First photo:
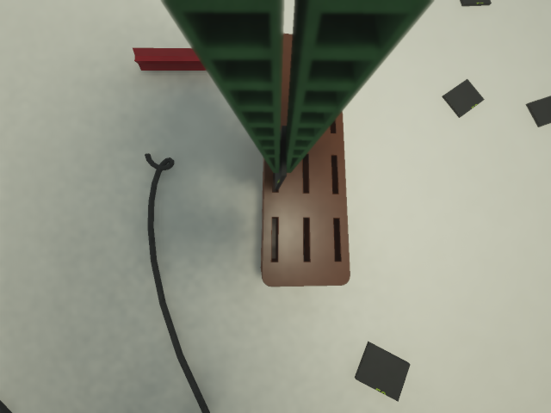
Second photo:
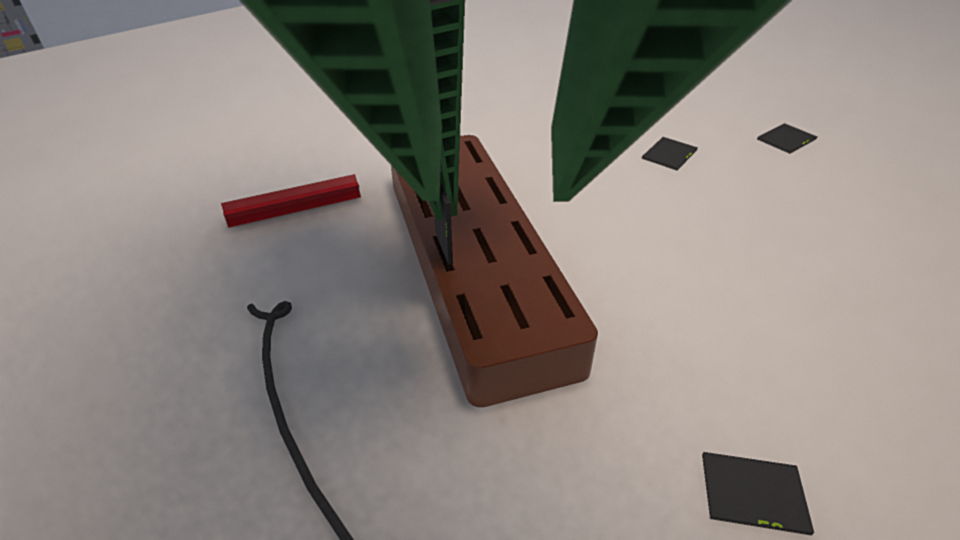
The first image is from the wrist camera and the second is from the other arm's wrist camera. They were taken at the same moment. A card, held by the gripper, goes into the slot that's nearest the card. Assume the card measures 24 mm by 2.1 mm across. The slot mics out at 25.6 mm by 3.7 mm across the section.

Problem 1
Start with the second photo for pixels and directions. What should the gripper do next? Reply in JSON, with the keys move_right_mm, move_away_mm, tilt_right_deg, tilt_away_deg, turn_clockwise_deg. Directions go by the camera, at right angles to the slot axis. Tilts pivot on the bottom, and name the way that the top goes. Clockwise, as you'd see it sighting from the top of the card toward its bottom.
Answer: {"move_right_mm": -0.4, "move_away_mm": -0.3, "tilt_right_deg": 0, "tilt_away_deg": 0, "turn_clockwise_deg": 0}
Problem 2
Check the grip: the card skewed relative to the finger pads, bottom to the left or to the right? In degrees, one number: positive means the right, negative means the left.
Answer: -6
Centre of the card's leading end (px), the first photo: x=276, y=170
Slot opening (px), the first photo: x=275, y=171
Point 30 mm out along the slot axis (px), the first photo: x=282, y=154
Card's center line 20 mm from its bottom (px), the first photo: x=281, y=159
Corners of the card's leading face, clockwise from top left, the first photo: x=275, y=151, x=278, y=151, x=278, y=189, x=274, y=189
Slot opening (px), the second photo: x=443, y=252
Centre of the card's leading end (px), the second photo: x=444, y=247
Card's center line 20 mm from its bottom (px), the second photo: x=441, y=210
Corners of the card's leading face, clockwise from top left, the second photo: x=435, y=232, x=439, y=231, x=453, y=264, x=448, y=264
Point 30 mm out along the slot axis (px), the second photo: x=439, y=196
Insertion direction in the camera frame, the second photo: [0.01, 0.75, 0.66]
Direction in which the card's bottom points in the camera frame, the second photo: [0.00, 0.75, 0.66]
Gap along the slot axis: 2.6 mm
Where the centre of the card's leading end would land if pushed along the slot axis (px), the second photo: x=444, y=252
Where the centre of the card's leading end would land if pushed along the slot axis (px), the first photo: x=276, y=171
